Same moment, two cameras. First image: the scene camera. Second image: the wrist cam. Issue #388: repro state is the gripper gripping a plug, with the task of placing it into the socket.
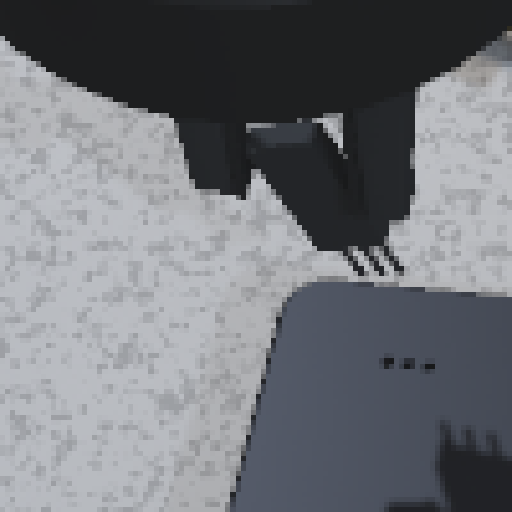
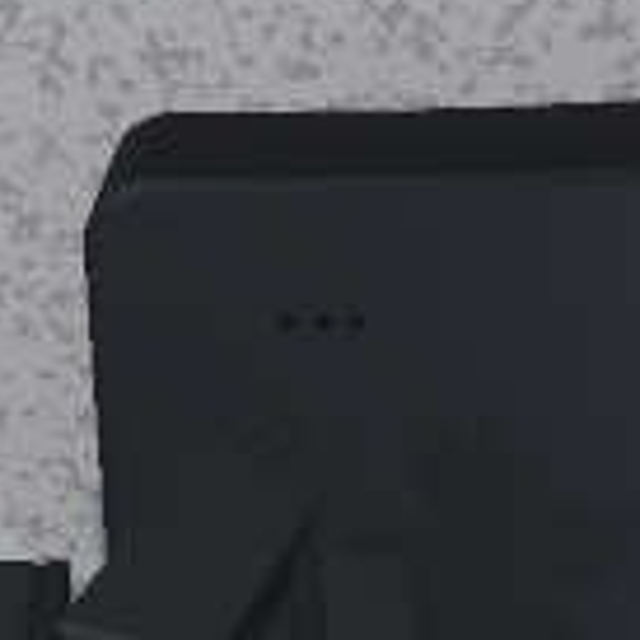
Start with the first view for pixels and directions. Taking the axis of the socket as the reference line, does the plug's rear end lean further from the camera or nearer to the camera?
Further
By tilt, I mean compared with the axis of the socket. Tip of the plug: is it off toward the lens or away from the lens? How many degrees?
Toward the lens, 7.5°
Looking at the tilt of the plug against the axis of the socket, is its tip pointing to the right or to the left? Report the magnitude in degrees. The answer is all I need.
Right, 14.5°
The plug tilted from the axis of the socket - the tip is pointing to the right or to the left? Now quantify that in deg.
Right, 14.5°
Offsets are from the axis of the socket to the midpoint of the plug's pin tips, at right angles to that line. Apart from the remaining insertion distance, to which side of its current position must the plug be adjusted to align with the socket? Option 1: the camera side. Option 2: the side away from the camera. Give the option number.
1
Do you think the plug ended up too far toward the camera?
No
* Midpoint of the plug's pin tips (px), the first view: (382, 273)
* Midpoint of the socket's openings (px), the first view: (408, 364)
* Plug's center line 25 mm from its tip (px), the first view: (284, 140)
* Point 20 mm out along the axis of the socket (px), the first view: (379, 267)
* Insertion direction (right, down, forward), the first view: [0.02, 0.45, 0.89]
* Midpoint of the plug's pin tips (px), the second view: (304, 420)
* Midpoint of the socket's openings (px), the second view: (323, 324)
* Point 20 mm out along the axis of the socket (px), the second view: (313, 476)
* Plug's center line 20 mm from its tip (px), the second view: (182, 600)
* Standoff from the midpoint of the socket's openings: 16.1 mm
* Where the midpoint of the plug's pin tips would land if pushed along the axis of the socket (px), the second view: (313, 303)
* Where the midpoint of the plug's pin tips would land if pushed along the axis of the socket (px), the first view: (405, 351)
